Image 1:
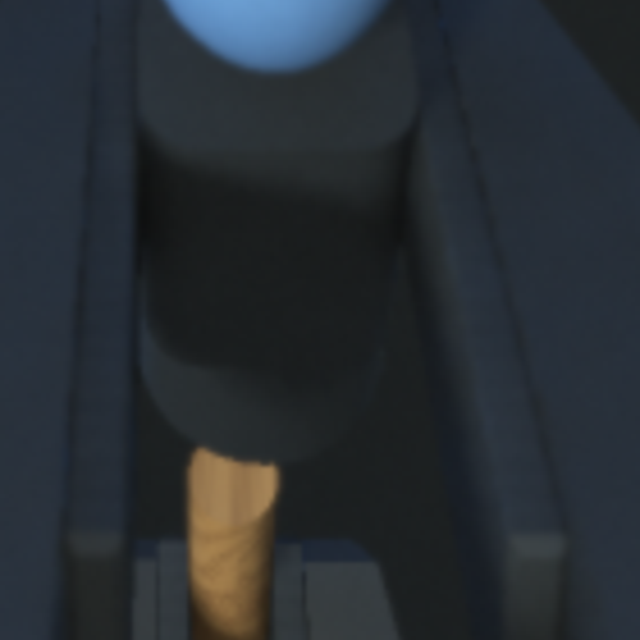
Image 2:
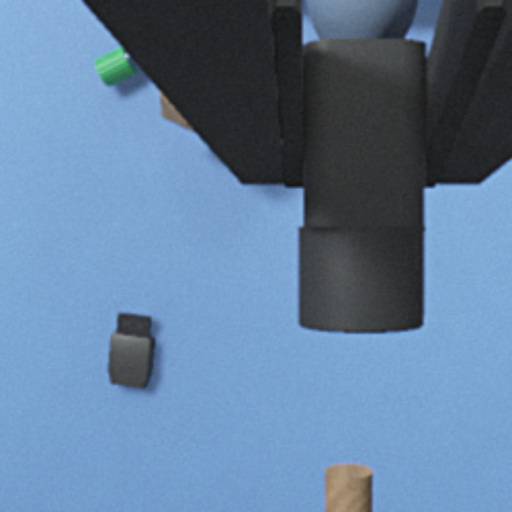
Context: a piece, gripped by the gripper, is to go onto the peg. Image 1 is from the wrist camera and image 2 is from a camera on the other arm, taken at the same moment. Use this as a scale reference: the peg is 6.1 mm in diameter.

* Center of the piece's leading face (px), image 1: (259, 335)
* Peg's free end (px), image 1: (233, 477)
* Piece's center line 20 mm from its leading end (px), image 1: (266, 152)
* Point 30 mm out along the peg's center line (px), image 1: (239, 237)
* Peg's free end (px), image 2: (348, 470)
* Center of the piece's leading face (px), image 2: (360, 325)
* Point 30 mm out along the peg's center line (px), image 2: (349, 234)
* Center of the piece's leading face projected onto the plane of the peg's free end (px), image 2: (359, 470)
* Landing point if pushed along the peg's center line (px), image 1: (253, 475)

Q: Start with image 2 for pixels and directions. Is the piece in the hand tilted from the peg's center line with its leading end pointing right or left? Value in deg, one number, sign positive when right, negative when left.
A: 0.0

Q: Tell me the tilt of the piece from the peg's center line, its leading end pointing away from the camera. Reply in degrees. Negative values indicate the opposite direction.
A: 0.0

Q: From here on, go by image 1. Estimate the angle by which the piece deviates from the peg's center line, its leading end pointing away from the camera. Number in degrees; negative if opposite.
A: 0.0

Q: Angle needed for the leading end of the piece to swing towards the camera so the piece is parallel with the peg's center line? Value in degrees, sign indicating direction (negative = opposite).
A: 0.0
